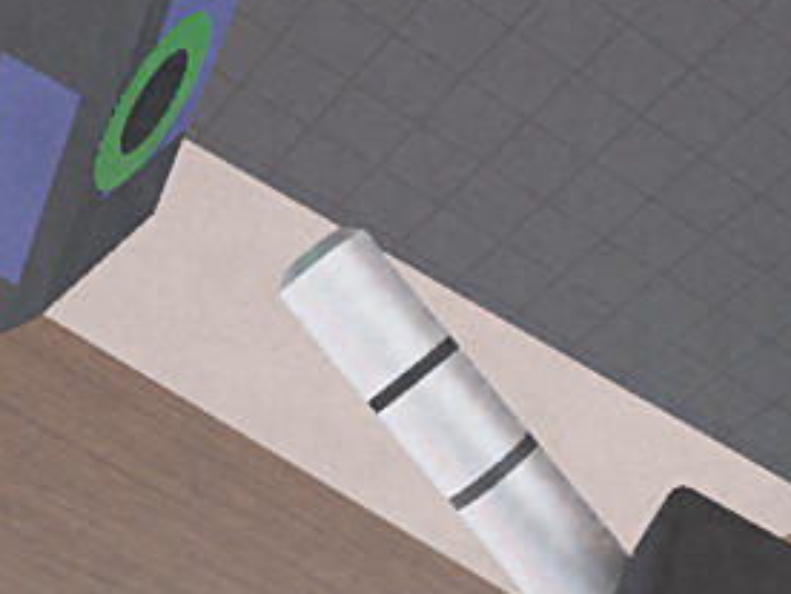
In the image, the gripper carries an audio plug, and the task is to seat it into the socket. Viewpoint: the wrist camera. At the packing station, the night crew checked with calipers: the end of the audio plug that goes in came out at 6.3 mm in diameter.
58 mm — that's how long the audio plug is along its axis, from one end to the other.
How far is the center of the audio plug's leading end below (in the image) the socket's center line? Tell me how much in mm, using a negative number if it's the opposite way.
3.1

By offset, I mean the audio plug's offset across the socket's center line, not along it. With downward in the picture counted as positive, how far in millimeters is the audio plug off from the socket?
+3.1 mm

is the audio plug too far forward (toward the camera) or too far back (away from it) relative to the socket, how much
too far back, 3.2 mm

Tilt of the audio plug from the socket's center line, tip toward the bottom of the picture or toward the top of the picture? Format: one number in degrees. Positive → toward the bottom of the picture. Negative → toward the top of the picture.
-21.4

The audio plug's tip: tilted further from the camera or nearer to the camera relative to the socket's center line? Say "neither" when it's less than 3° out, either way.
neither
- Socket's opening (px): [154, 101]
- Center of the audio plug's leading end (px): [312, 250]
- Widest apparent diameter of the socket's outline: 122 px
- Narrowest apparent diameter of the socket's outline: 33 px
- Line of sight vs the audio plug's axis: 85.3°
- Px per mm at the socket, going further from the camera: 4.8
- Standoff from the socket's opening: 11.5 mm
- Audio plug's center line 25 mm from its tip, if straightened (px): [674, 454]
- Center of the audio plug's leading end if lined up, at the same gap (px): [332, 201]
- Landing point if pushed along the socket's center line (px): [139, 153]
